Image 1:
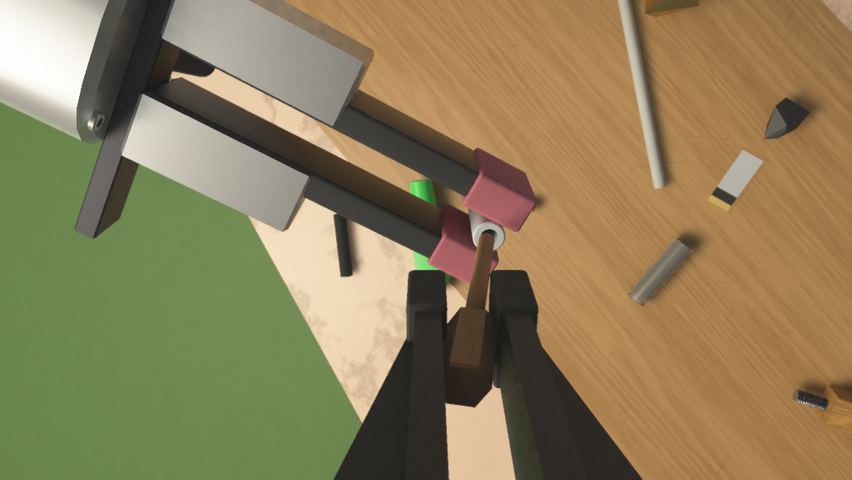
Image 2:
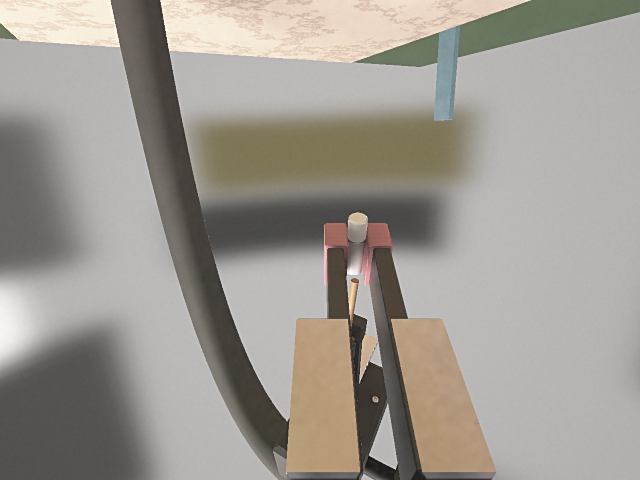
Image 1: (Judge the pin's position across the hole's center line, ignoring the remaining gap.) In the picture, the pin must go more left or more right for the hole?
More right
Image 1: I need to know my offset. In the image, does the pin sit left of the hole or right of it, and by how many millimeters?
Left of it, 0.8 mm
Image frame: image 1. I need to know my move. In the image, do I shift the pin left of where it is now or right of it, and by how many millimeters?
Right of it, 0.8 mm
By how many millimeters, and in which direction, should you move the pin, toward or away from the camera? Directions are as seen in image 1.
2.1 mm away from the camera
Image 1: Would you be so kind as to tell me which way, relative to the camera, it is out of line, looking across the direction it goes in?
Toward the camera
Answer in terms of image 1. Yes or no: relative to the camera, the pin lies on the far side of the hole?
No
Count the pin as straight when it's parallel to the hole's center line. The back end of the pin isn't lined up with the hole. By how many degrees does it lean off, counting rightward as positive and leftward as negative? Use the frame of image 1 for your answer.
-8°
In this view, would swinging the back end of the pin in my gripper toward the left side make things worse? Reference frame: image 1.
Yes
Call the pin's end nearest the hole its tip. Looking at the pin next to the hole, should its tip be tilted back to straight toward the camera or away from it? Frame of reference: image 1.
Its tip should be tilted back toward the camera.
